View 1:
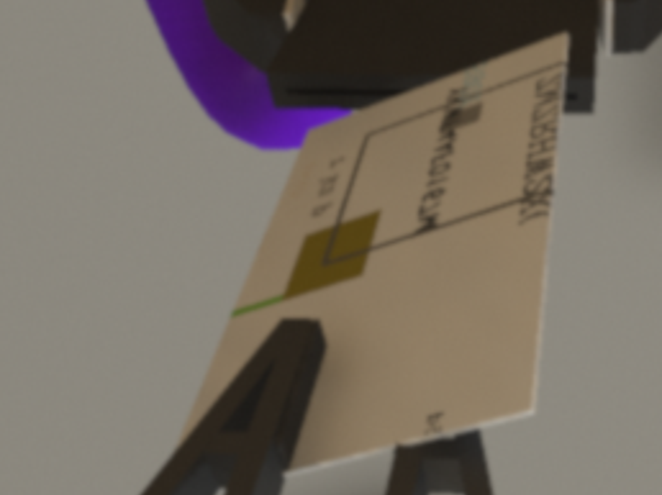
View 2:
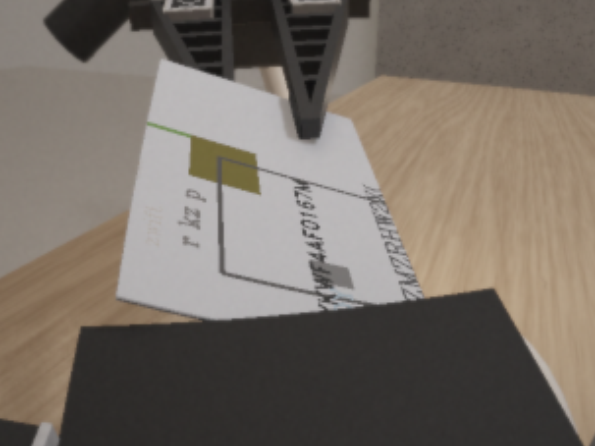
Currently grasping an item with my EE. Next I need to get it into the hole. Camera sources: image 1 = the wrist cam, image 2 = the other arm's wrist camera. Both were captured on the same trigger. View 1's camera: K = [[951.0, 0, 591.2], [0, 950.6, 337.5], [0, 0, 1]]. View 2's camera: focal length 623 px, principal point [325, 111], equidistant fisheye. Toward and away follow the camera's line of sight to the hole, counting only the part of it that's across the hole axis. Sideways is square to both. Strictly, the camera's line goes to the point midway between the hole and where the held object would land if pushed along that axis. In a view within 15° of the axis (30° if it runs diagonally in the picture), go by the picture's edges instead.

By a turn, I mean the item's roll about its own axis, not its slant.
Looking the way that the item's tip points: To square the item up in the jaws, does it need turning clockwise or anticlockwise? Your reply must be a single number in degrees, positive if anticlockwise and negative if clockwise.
-23

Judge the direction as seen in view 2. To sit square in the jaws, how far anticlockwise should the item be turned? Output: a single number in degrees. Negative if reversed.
23

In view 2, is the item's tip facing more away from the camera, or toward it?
toward
